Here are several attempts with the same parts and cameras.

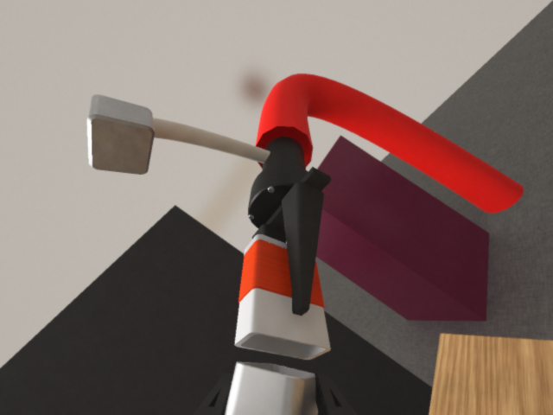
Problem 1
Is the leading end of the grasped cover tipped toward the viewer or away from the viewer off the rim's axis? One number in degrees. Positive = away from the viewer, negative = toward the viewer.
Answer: -17
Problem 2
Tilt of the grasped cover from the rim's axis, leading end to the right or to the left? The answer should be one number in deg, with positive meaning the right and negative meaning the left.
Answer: 11
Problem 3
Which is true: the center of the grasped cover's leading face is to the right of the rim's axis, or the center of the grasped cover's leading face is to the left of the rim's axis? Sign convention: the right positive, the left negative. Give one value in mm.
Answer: -0.4

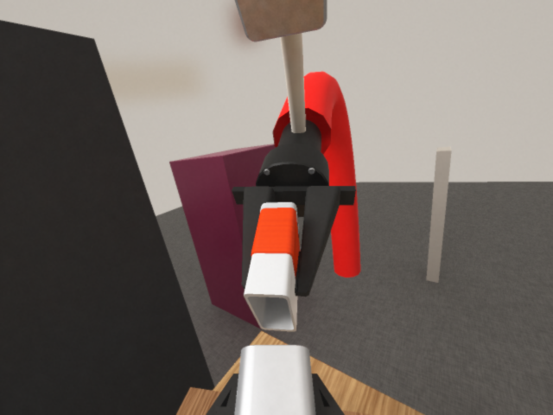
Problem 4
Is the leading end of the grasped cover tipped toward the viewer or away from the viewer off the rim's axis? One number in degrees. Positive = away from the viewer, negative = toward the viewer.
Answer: 4
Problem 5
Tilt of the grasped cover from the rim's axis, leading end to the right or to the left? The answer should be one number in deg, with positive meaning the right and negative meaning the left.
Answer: -6
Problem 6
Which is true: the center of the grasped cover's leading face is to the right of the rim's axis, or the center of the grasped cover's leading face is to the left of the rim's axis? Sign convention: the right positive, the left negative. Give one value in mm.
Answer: 3.5

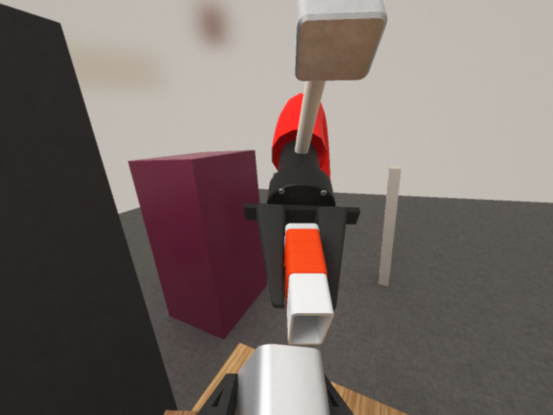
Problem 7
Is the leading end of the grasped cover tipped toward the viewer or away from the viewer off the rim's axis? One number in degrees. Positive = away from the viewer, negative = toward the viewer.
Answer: 2
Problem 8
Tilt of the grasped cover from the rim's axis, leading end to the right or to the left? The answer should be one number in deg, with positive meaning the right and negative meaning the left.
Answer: -1
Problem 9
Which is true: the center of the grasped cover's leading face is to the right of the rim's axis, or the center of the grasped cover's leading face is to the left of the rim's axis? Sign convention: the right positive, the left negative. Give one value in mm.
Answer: -18.4

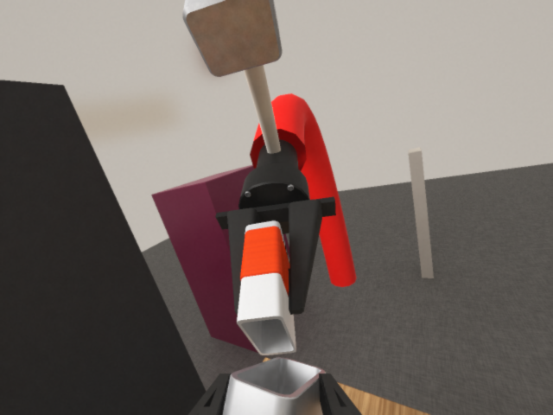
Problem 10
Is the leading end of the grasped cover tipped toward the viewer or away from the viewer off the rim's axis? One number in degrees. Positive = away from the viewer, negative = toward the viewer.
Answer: -28
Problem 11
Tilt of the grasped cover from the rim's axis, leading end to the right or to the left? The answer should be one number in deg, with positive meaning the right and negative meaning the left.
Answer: 11
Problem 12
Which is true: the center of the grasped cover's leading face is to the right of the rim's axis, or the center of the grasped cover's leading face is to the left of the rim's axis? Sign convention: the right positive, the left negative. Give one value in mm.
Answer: 6.3

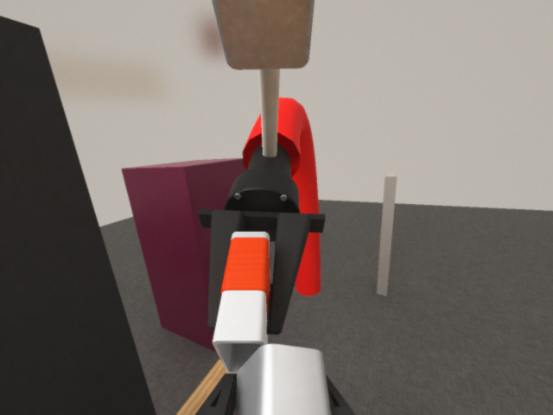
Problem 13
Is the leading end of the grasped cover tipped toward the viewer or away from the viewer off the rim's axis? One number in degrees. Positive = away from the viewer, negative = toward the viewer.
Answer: 0
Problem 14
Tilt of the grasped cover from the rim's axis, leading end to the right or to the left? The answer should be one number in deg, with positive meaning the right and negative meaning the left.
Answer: 0
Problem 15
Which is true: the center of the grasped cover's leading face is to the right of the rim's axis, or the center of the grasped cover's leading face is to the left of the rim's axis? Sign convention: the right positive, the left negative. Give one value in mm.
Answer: 14.0

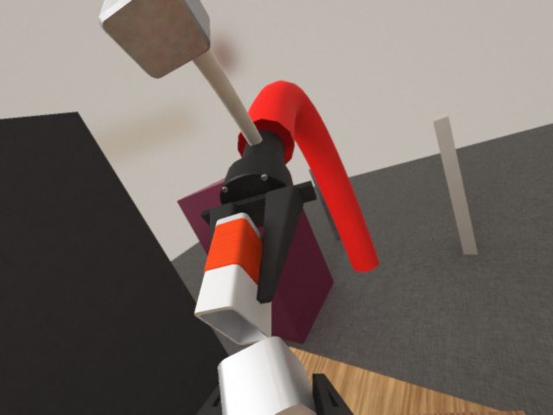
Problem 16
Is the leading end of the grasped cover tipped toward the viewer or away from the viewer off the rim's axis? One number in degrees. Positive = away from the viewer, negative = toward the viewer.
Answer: 7
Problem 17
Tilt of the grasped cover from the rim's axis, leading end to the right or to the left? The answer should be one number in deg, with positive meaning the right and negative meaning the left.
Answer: -17
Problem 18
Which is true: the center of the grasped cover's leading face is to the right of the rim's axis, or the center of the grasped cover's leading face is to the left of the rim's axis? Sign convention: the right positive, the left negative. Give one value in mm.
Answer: 15.6
